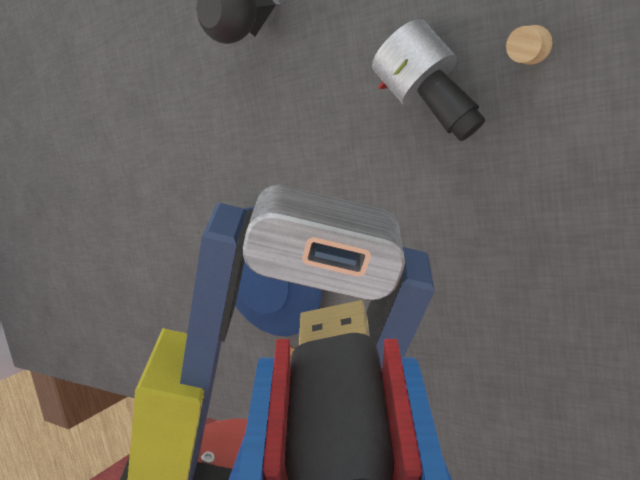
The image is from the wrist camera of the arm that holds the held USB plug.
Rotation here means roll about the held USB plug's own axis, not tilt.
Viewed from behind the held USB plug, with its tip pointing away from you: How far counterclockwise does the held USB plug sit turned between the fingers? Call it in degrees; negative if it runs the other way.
+15

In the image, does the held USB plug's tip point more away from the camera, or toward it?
away
